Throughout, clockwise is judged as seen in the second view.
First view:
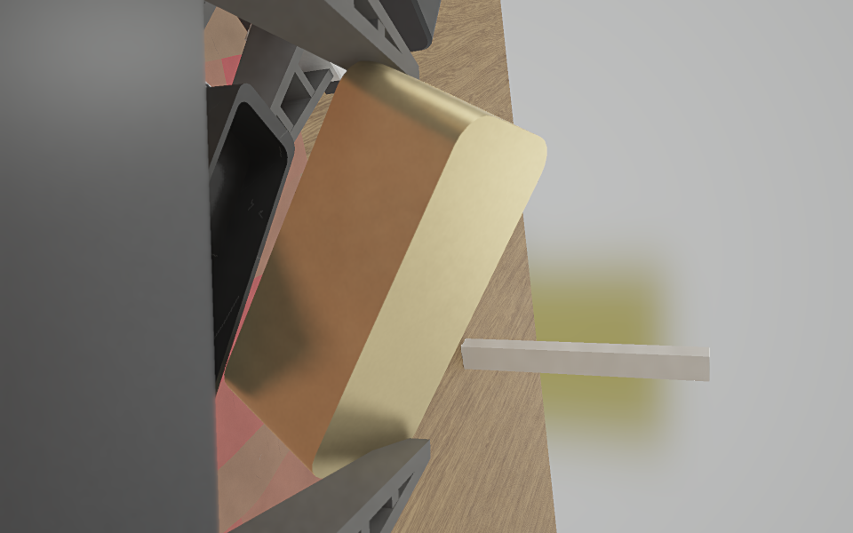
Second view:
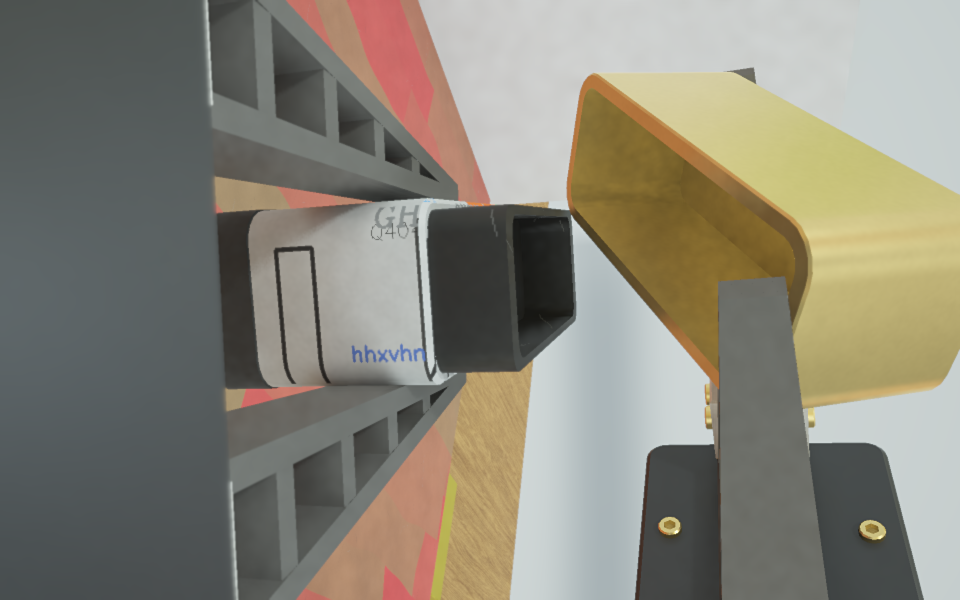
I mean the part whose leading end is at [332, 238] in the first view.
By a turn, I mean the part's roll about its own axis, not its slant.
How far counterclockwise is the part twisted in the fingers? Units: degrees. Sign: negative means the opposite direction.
5
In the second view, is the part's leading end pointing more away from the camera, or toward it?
Toward
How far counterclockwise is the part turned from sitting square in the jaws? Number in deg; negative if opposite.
5
